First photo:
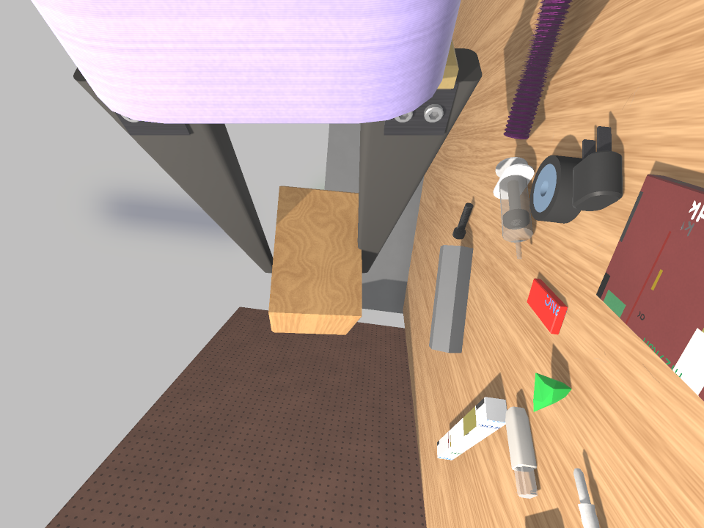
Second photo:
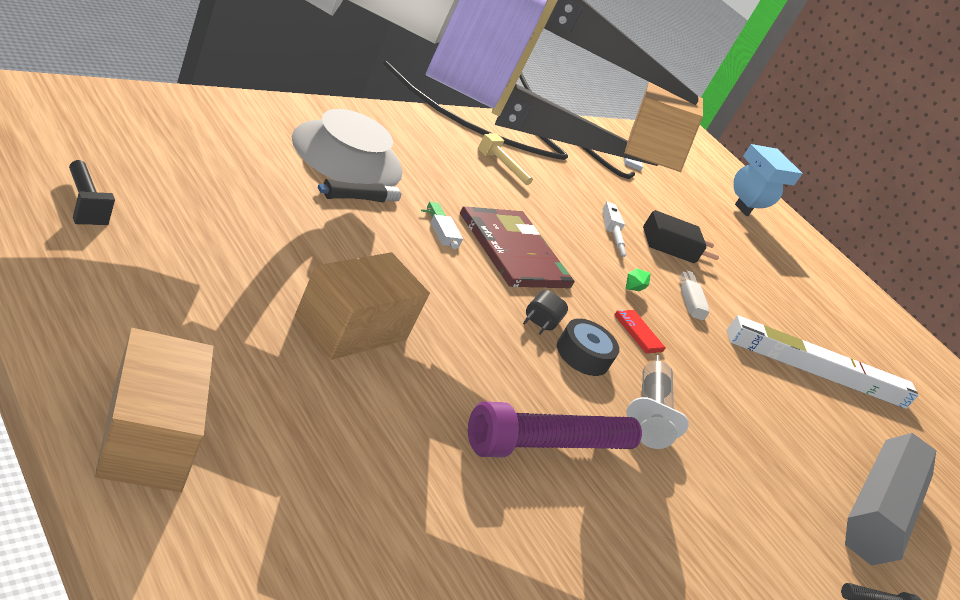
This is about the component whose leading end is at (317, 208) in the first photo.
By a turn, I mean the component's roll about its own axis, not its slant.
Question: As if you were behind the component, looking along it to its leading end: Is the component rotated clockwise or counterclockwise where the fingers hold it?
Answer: Clockwise
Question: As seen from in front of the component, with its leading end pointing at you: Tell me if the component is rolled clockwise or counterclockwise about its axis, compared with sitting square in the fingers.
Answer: Counterclockwise
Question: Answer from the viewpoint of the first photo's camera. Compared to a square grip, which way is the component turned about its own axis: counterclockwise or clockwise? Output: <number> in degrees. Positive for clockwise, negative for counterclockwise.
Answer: 10
